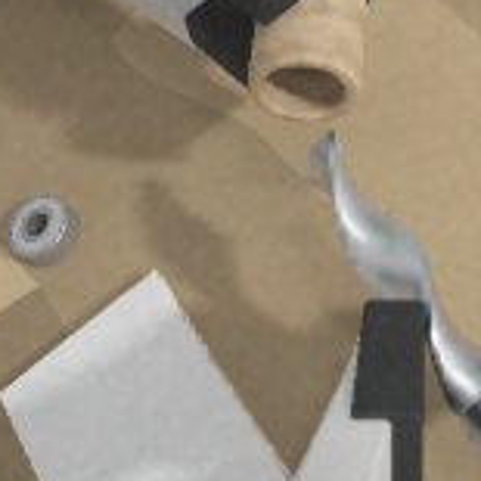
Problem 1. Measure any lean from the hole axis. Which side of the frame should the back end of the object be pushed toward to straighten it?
Left

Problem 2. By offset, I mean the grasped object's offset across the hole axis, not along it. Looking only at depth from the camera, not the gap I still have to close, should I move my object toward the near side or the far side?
Toward the near side.

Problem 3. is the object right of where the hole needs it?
yes

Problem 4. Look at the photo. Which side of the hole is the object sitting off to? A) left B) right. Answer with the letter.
B

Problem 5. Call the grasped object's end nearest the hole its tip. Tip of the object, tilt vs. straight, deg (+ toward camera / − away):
-6°

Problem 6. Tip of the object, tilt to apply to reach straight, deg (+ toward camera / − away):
6°

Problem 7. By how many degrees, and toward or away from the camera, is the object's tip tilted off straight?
6 degrees, away from the camera.
